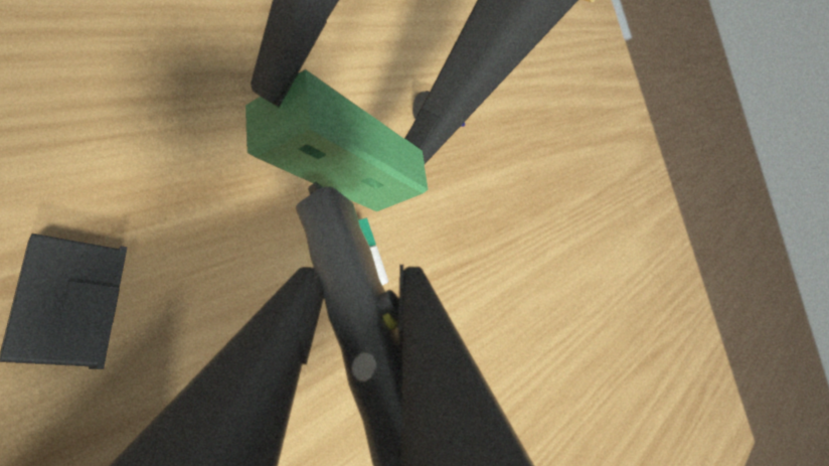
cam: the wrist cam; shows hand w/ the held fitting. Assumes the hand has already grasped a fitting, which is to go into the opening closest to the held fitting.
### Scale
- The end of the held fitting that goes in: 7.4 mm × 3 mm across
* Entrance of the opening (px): (312,151)
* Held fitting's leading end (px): (319,189)
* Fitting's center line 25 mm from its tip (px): (347,270)
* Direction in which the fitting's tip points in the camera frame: [-0.34, -0.79, 0.50]
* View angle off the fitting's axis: 50°
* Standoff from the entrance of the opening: 11.5 mm
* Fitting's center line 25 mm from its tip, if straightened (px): (327,285)
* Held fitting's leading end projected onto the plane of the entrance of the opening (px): (316,149)

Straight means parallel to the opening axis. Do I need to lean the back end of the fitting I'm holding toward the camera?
No.

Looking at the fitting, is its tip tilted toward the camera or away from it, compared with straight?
away

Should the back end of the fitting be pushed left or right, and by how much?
Left, 11°

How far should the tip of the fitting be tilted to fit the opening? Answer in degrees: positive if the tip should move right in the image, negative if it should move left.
+11°

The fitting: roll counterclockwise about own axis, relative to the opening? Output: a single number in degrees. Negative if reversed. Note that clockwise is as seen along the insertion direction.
-8

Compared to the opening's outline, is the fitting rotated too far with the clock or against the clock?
with

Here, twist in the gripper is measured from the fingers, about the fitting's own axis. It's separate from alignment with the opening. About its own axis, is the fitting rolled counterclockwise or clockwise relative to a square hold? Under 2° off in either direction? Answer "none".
Counterclockwise

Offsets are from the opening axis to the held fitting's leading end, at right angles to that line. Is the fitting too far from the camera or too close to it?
Too close to the camera, by 1.1 mm.

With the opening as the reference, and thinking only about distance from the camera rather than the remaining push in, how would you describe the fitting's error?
Closer to the camera than the target

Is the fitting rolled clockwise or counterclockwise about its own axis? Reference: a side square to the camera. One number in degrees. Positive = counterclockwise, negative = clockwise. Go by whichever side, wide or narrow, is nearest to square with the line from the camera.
24
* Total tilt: 18°
